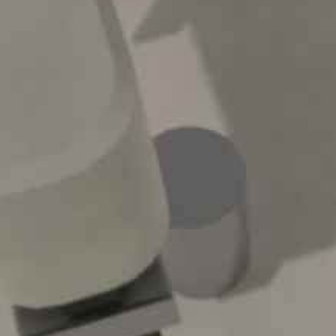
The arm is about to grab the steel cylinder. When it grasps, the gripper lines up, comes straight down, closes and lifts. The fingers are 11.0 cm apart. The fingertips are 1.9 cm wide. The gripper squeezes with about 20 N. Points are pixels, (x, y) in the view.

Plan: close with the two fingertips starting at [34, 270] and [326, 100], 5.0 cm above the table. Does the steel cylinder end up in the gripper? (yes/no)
yes
